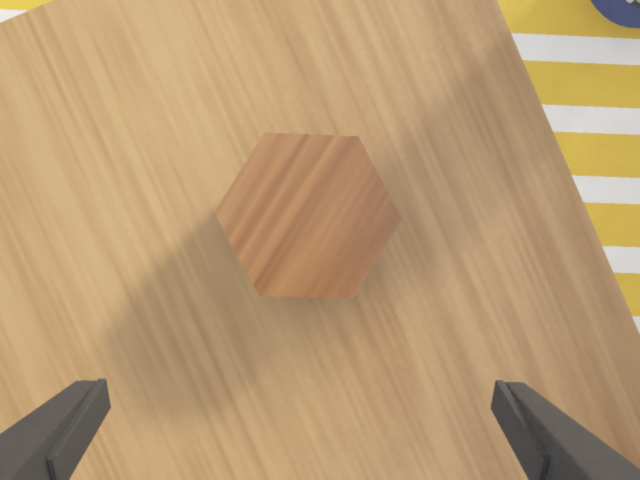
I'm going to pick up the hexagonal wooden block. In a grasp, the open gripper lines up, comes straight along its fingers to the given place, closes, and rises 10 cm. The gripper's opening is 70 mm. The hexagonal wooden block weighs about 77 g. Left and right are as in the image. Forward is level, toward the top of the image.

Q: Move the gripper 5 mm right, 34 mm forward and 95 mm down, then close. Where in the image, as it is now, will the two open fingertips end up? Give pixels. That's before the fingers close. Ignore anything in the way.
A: (226, 220) and (406, 223)

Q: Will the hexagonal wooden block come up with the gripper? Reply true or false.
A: false
